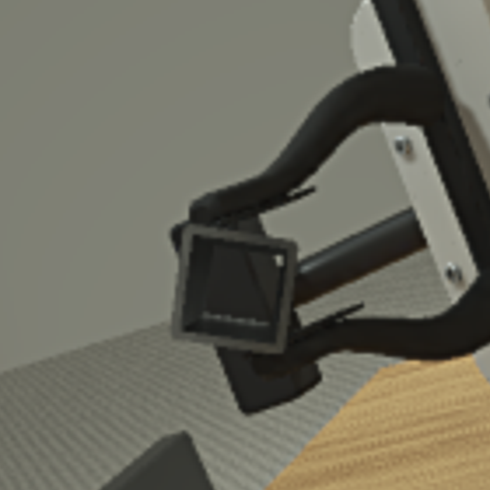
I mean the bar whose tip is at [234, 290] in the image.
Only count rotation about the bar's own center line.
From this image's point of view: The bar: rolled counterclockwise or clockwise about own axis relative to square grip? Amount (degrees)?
31° clockwise
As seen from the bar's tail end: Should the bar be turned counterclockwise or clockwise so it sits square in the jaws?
clockwise
